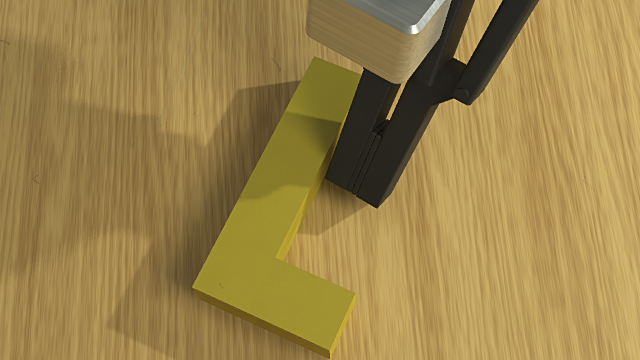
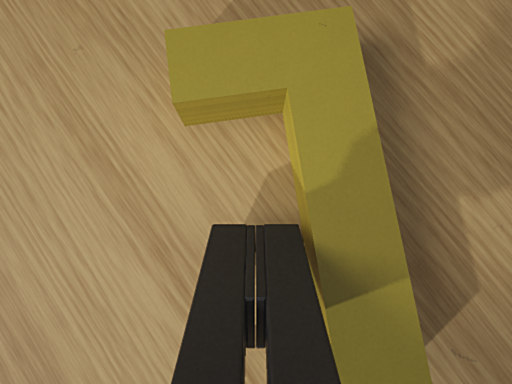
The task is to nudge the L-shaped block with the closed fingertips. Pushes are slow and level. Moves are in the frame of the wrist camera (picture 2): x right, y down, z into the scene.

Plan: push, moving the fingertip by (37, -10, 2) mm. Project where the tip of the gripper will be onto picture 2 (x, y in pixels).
(382, 210)

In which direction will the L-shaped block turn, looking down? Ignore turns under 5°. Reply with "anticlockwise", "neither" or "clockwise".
anticlockwise

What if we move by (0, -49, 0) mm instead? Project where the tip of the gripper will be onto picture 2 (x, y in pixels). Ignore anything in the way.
(255, 75)
